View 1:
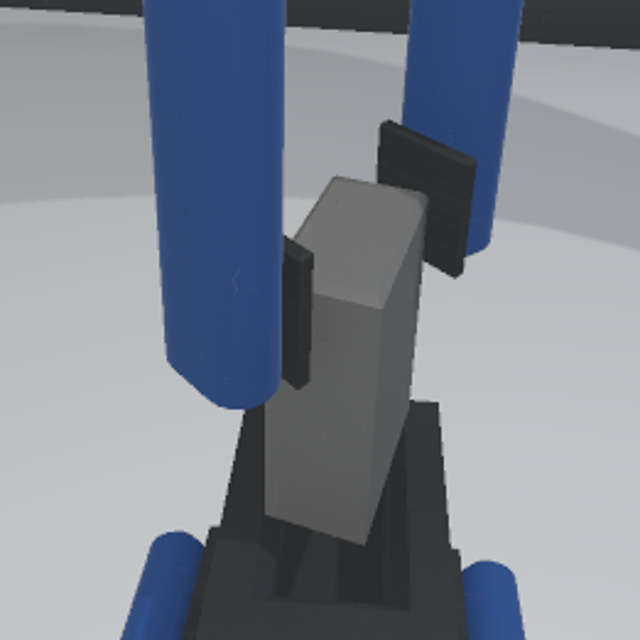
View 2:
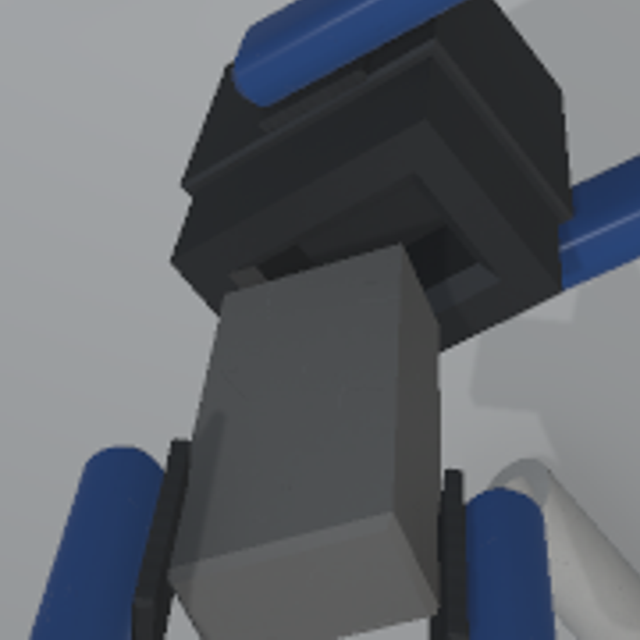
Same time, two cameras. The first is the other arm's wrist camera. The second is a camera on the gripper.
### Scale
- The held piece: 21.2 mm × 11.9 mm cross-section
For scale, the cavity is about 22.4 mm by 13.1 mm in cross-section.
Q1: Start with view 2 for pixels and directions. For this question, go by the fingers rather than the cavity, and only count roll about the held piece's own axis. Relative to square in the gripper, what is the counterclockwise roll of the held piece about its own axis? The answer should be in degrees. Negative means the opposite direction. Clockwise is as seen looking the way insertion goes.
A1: +27
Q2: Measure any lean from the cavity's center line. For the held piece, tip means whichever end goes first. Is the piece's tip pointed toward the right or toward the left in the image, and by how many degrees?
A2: Toward the left, 3°
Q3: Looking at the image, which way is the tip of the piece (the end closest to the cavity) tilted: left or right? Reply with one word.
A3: left
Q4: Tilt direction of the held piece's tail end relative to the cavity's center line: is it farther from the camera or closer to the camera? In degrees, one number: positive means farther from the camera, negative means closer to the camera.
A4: -1
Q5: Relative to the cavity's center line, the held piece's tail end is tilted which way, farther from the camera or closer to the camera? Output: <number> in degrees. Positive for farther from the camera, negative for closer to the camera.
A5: -1
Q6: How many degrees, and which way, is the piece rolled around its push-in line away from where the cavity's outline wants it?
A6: 15° clockwise.
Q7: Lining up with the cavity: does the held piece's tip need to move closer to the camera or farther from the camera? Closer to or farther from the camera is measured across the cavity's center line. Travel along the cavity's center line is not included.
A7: closer
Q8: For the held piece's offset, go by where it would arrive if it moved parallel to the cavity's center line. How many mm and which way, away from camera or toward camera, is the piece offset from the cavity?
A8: 2 mm away from the camera.
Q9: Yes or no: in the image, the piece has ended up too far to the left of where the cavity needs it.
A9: Yes
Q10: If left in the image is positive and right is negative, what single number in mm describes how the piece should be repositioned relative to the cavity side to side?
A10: -3 mm
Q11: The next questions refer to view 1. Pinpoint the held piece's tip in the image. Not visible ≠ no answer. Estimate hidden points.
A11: (342, 461)
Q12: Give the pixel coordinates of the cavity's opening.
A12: (337, 501)
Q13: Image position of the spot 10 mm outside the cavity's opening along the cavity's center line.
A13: (342, 438)
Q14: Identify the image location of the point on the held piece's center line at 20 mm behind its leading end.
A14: (349, 335)
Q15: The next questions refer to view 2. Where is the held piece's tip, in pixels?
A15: (332, 305)
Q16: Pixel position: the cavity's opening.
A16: (363, 277)
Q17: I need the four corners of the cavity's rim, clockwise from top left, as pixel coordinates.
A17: (251, 278), (410, 192), (477, 275), (319, 356)
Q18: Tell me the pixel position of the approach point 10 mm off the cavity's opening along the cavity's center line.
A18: (353, 344)
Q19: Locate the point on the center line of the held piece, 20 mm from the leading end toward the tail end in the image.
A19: (316, 455)
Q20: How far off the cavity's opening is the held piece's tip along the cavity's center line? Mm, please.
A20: 2 mm
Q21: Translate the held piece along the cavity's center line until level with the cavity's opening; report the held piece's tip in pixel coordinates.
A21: (335, 289)
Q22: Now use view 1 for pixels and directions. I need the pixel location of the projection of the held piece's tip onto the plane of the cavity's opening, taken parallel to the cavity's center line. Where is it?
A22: (340, 476)
